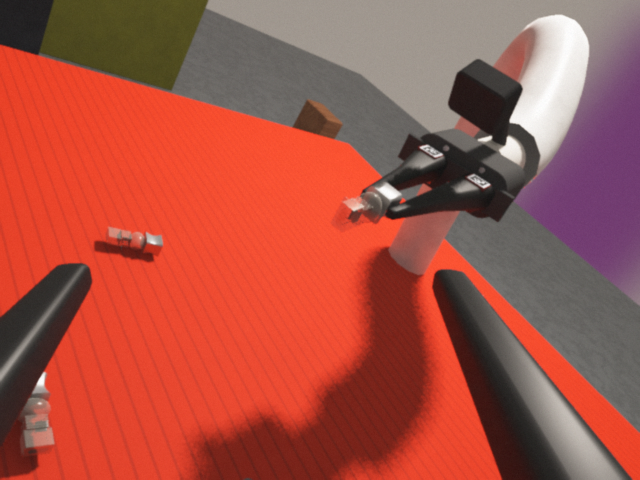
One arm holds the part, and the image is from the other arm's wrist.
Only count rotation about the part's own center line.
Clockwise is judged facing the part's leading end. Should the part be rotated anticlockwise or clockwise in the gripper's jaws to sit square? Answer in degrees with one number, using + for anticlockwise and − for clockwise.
4
